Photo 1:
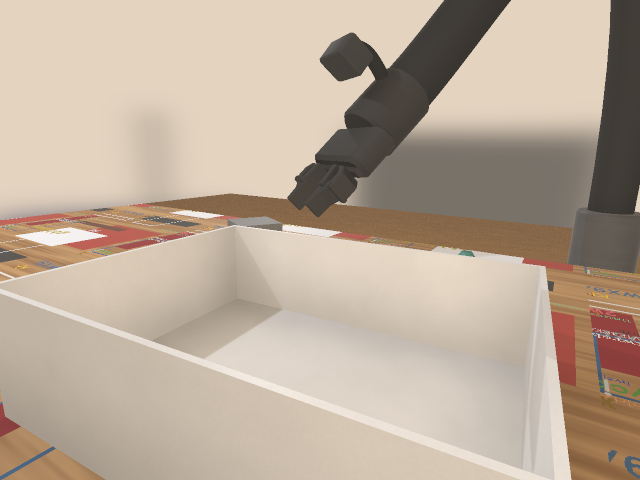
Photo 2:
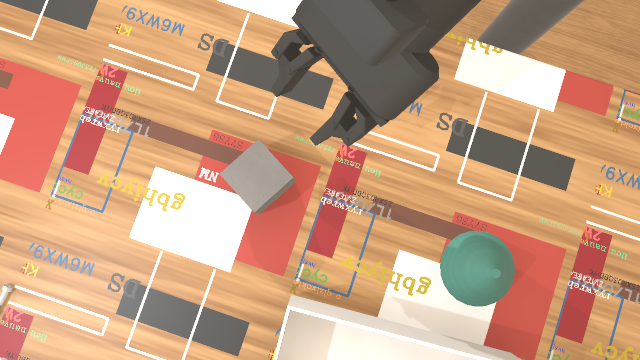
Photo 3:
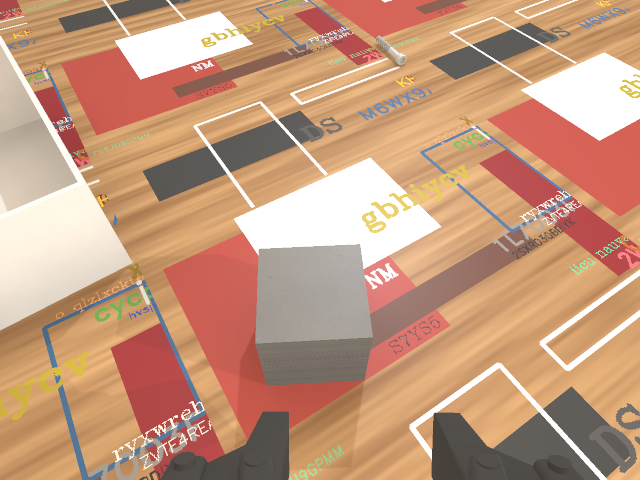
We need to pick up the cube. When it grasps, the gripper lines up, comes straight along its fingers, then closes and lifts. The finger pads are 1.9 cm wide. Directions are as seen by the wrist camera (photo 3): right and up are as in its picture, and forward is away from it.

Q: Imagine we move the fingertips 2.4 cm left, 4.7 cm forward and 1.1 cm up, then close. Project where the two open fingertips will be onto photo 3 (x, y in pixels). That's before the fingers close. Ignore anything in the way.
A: (232, 359) and (336, 360)

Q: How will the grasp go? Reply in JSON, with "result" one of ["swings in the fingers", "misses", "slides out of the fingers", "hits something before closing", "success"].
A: {"result": "hits something before closing"}

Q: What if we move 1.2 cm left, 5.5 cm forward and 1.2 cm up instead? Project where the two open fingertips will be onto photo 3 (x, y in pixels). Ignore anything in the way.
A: (267, 350) and (366, 350)

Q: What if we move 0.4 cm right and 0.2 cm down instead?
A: (304, 450) and (447, 451)

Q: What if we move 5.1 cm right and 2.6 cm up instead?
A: (477, 348) and (621, 348)

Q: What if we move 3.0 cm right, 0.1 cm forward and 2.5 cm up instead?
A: (397, 349) and (540, 350)
